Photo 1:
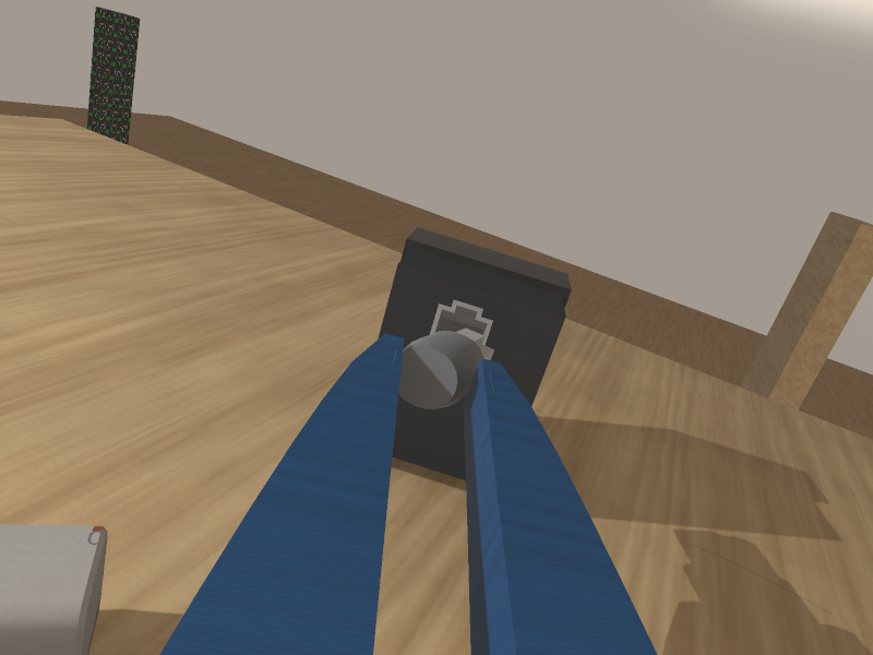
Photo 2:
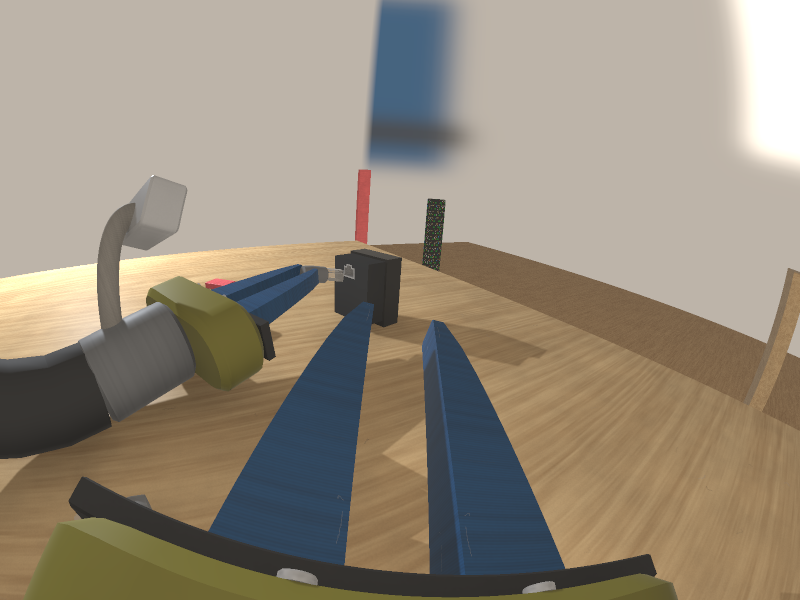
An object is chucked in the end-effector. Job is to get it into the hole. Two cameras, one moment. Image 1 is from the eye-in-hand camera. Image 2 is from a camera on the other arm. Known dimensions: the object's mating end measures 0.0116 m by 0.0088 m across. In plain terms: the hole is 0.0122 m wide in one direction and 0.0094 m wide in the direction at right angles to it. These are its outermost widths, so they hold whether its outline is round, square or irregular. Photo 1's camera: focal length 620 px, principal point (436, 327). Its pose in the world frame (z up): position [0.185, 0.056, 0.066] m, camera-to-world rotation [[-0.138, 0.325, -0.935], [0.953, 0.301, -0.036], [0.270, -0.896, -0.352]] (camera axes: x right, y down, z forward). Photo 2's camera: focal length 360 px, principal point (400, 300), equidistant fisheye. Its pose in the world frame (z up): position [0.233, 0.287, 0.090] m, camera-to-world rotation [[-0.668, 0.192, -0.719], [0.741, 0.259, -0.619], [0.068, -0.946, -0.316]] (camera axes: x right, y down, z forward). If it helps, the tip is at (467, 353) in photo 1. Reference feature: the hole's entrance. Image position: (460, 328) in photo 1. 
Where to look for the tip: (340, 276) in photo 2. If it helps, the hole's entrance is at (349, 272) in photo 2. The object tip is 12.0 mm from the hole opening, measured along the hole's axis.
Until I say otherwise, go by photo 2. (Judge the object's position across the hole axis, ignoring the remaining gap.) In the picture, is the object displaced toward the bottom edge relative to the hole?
Yes
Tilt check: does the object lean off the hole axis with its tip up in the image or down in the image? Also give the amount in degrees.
14° down
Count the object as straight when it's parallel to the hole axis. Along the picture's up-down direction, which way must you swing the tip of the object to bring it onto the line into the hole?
Upward
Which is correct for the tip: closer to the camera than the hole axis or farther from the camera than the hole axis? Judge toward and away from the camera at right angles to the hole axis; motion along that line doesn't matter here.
Closer
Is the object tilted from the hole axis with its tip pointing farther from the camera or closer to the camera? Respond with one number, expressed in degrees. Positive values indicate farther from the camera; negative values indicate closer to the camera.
-8
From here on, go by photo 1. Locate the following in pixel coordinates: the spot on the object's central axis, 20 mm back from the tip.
(445, 365)
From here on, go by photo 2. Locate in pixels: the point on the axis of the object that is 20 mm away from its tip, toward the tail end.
(319, 274)
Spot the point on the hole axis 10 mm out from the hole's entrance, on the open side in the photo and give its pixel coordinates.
(340, 273)
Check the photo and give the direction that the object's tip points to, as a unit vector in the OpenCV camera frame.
[0.78, 0.04, 0.62]
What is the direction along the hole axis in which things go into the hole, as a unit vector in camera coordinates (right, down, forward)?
[0.67, -0.19, 0.72]
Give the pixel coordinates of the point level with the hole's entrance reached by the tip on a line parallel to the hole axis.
(351, 274)
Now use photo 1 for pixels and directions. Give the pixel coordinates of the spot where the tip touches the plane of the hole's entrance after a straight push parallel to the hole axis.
(471, 335)
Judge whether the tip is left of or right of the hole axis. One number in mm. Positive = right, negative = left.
3.2
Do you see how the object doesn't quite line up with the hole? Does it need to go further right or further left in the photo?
It needs to go further left.
